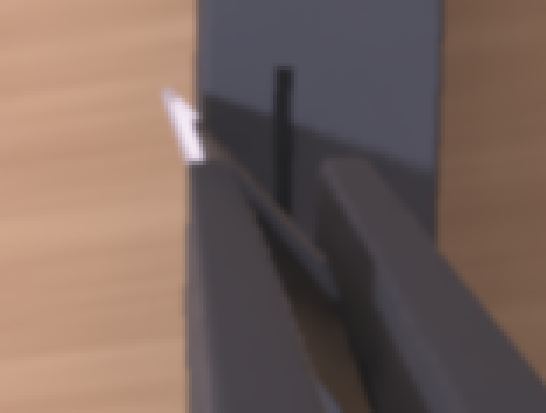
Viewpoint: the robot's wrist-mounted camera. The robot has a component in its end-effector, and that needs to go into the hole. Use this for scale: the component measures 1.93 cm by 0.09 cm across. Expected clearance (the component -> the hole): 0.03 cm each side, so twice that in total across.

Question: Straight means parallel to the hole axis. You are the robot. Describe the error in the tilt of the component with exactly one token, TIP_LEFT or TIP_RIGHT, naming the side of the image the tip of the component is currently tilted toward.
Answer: TIP_LEFT

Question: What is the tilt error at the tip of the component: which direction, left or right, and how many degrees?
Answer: Left, 13°

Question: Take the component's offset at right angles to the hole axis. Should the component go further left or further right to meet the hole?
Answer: right

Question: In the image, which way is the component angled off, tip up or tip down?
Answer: Tip up

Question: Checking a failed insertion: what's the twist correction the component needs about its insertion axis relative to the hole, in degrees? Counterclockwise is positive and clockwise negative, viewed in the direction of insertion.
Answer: -21°

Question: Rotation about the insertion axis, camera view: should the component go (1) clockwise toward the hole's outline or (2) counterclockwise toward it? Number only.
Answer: 1

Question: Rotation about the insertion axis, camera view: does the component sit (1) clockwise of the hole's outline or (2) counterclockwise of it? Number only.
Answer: 2

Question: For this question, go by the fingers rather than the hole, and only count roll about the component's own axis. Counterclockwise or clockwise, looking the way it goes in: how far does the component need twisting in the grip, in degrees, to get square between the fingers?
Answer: clockwise, 20 degrees

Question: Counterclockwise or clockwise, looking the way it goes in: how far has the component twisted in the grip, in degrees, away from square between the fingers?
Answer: counterclockwise, 20 degrees
